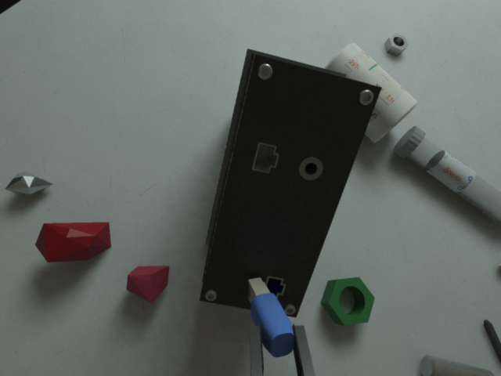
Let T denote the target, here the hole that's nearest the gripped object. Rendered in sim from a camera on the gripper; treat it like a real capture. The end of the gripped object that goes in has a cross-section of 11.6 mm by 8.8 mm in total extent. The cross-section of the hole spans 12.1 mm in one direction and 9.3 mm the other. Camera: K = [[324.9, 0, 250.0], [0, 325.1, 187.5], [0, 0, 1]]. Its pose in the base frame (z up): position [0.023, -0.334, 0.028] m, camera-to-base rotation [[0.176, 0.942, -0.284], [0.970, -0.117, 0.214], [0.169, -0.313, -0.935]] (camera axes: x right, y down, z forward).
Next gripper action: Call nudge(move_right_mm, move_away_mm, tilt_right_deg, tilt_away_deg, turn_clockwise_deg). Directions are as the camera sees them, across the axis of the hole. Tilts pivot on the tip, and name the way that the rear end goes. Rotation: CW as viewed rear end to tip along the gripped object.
nudge(9.7, 4.0, -16, 1, 13)
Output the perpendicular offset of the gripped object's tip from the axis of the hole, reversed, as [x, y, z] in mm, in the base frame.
[4.1, 9.7, -0.5]
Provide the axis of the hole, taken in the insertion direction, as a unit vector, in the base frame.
[-0.62, 0.22, -0.75]
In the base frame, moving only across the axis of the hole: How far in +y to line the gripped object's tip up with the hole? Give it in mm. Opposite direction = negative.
9.7
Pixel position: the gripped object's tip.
(254, 287)
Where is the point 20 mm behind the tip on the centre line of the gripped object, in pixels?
(266, 313)
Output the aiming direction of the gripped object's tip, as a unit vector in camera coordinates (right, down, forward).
[-0.29, -0.32, 0.90]
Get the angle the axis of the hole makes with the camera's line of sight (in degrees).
39
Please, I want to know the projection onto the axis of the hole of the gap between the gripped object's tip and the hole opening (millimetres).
3.6
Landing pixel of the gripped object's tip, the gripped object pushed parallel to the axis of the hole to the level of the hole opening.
(254, 283)
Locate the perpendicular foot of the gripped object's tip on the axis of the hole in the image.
(273, 292)
